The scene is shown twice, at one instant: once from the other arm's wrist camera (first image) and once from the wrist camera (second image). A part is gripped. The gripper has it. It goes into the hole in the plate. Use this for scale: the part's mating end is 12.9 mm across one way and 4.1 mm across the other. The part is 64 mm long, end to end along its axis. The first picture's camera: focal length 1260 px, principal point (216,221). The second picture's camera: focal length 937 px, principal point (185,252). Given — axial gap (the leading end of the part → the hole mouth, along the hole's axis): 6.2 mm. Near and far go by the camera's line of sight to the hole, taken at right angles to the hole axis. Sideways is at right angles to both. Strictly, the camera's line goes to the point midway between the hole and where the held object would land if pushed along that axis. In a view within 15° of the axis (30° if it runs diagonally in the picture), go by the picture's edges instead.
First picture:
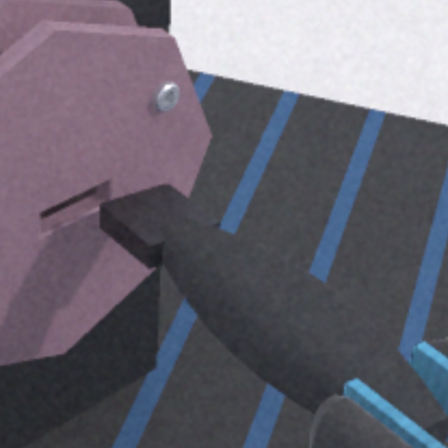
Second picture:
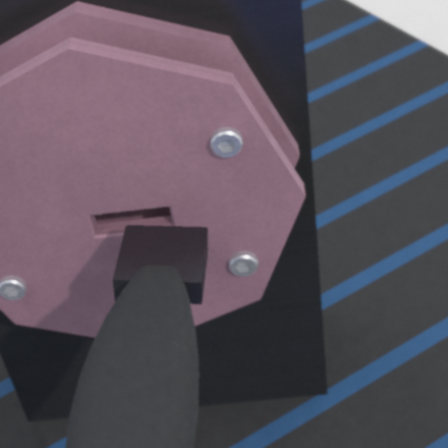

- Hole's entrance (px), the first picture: (76,208)
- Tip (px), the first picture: (132,204)
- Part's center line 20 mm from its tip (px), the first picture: (211,265)
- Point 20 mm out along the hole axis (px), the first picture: (158,275)
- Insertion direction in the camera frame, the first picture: [-0.67, -0.50, 0.55]
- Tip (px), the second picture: (167,235)
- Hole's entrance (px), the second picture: (131,222)
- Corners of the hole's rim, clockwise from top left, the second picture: (89,216), (169,207), (173,228), (95,236)
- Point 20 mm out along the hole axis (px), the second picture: (126,310)
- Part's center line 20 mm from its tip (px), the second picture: (152,321)
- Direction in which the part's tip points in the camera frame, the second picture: [0.09, -0.61, 0.79]
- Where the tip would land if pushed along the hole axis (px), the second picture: (168,210)
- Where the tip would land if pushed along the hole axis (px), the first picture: (107,184)

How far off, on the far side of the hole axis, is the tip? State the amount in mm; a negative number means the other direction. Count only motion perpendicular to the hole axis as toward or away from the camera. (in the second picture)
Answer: -3

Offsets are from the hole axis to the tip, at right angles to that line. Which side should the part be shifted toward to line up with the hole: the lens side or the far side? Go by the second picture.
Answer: the far side

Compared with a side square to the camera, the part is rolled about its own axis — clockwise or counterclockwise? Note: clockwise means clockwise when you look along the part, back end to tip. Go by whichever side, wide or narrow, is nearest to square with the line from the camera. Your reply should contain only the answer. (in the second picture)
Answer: Counterclockwise

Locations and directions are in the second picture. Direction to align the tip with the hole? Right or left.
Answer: Left

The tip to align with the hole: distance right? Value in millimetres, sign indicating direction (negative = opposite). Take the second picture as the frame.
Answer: -6

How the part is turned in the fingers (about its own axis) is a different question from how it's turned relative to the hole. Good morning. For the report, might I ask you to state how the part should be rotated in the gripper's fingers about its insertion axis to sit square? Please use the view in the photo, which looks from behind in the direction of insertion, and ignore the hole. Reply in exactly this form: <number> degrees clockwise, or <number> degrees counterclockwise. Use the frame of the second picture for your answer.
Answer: 2 degrees clockwise

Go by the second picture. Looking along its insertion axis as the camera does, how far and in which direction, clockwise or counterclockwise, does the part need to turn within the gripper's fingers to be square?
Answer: It needs to turn 2° clockwise in the fingers.

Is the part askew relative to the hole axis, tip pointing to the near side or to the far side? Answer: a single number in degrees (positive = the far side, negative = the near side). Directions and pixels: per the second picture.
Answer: 4

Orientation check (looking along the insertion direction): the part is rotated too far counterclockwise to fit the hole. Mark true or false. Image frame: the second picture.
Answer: False

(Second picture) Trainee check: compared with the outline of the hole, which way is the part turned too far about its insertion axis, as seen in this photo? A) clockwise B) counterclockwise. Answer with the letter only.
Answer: A

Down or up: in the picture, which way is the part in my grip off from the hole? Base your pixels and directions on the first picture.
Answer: up
